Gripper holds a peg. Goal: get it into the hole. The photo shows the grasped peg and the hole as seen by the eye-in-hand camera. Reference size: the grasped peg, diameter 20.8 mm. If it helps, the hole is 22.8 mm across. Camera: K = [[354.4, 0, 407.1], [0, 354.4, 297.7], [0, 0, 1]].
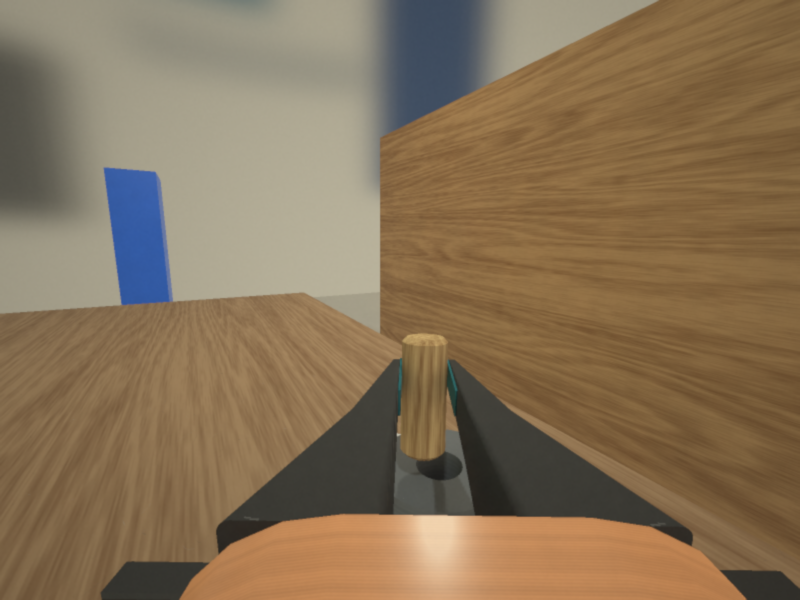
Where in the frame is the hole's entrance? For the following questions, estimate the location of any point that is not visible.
[439, 464]
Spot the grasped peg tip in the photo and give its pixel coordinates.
[422, 451]
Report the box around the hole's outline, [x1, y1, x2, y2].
[416, 450, 462, 480]
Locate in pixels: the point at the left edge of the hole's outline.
[416, 463]
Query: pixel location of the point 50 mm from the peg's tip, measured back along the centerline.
[425, 345]
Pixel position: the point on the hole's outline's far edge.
[439, 450]
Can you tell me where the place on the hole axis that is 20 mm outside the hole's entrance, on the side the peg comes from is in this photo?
[440, 426]
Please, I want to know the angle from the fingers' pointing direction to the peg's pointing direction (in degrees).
97°
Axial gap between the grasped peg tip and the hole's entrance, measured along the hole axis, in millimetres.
11.3 mm
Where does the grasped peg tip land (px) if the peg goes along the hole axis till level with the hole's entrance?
[422, 472]
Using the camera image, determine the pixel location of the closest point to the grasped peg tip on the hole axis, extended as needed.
[440, 443]
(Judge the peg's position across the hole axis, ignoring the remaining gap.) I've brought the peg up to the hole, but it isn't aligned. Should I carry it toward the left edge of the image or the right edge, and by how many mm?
The right edge, 8.1 mm
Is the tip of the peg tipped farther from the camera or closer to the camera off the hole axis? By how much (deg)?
Closer, 6°
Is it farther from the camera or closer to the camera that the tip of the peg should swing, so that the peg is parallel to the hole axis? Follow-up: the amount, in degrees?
Farther, 6°
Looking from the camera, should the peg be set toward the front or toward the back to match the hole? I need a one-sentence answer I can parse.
It should be set toward the back.
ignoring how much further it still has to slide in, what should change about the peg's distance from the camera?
make it farther
